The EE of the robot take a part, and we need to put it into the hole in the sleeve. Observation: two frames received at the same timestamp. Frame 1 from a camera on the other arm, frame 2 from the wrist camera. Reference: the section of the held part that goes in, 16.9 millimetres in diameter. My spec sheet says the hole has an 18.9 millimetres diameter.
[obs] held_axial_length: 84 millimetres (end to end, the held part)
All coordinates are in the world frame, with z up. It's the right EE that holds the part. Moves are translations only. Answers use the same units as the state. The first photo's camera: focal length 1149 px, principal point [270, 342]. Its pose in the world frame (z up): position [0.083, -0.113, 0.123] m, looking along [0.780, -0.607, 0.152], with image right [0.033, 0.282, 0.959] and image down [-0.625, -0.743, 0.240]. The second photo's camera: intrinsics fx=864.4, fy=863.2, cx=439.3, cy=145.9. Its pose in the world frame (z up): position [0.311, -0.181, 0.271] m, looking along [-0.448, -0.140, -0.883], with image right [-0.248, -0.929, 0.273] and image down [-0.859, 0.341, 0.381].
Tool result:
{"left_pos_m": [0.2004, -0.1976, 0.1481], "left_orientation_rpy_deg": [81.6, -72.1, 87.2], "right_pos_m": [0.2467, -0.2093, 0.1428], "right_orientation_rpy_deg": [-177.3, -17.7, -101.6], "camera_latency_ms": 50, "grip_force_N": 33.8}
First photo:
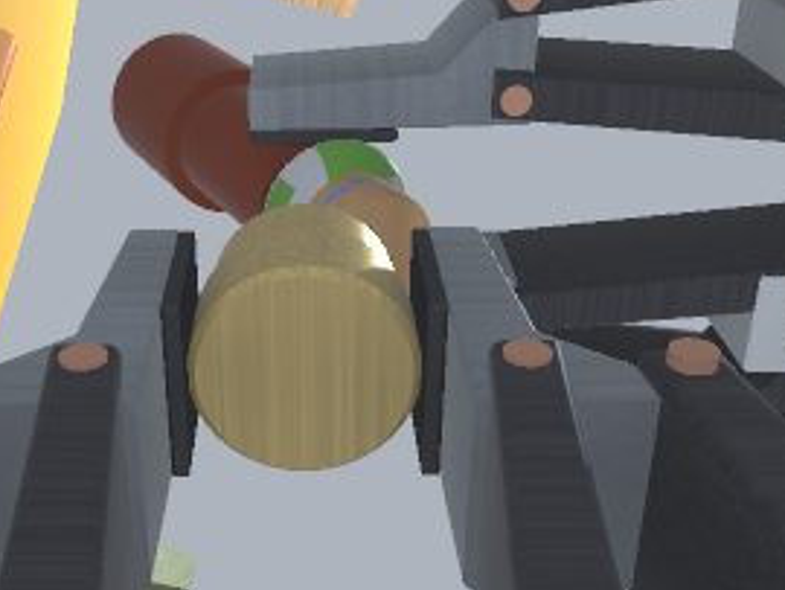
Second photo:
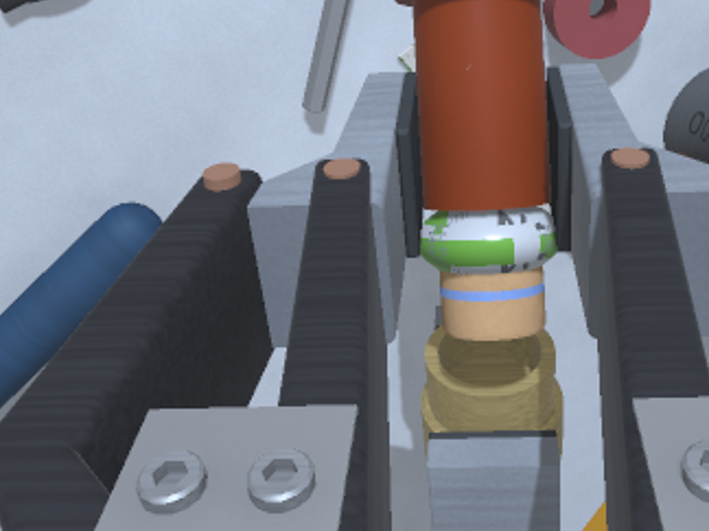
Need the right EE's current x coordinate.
0.2467 m
